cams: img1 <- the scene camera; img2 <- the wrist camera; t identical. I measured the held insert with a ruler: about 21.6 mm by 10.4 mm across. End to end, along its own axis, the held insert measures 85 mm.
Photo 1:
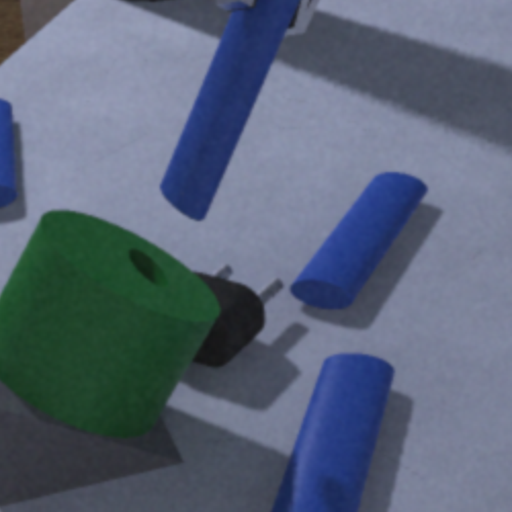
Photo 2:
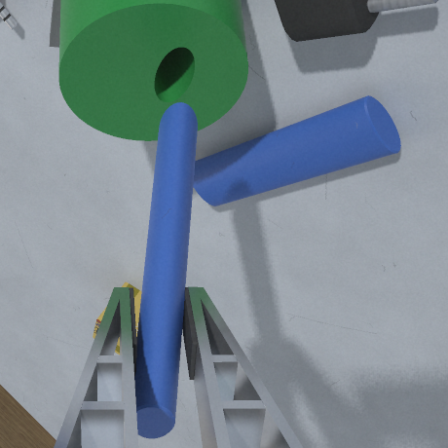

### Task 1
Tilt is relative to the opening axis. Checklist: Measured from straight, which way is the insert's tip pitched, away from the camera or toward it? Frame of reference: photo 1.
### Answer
The tip is pitched 3° away from the camera.

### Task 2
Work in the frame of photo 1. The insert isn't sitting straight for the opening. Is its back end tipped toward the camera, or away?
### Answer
Toward

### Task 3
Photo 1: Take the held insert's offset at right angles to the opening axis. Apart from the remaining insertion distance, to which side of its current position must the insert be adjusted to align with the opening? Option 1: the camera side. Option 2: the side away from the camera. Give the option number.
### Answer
1

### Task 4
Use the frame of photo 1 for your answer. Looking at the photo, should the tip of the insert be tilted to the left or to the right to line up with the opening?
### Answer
To the left.

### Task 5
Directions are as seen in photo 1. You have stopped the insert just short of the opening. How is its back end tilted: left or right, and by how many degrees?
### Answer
Left, 6°
